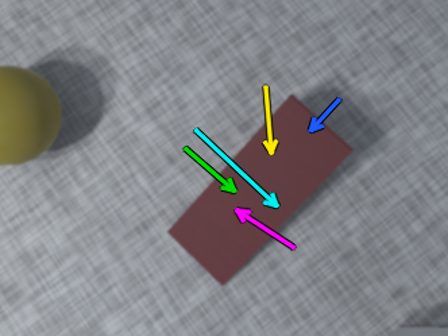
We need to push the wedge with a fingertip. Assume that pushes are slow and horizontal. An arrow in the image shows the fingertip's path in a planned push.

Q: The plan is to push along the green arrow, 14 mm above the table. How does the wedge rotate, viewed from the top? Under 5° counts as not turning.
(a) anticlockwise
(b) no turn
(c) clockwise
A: a
